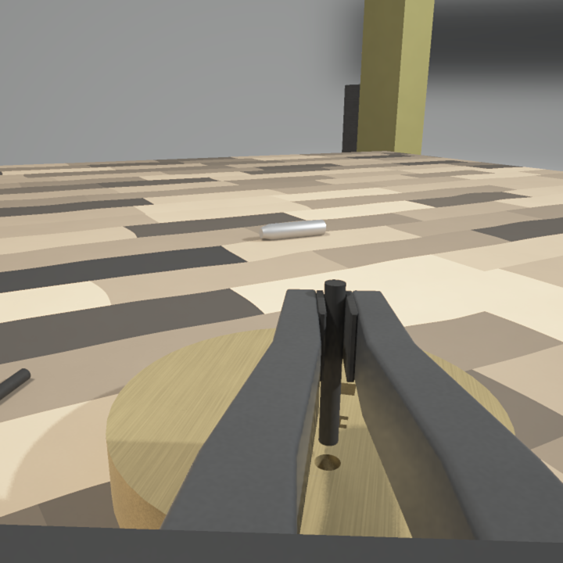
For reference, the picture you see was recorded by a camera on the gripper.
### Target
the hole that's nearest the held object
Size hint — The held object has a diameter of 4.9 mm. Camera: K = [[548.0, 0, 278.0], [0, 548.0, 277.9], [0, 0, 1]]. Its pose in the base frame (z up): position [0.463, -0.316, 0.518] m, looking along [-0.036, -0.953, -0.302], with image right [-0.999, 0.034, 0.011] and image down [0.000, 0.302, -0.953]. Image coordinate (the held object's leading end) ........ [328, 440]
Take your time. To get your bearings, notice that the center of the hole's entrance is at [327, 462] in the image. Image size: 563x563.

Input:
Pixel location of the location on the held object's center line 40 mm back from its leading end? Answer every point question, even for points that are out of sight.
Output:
[335, 283]

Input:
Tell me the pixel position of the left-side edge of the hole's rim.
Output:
[314, 461]

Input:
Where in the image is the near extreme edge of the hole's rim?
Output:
[327, 470]

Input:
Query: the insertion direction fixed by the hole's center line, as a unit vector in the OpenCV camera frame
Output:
[-0.01, 0.95, 0.30]

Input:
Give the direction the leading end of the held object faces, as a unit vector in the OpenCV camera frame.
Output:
[-0.01, 0.95, 0.30]

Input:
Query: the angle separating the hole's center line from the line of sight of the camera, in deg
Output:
54°

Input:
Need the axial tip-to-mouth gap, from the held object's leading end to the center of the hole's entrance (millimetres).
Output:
3.9 mm

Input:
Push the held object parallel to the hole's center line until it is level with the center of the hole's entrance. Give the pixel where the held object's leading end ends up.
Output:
[327, 454]

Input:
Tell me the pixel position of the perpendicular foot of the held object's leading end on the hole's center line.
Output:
[328, 448]

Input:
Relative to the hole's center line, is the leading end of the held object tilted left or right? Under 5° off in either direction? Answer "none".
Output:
none

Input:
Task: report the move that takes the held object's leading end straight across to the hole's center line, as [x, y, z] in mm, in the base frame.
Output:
[0.5, 3.3, 0.0]

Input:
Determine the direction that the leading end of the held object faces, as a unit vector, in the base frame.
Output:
[0.00, 0.00, -1.00]

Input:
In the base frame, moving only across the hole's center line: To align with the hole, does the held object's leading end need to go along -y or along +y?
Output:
+y

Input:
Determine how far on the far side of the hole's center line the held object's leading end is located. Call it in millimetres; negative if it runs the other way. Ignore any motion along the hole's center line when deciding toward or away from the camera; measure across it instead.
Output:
3.3

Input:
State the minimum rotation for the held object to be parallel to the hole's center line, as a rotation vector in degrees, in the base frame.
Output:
[0, 0, 0]

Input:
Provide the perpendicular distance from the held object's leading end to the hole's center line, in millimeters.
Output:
3.3 mm
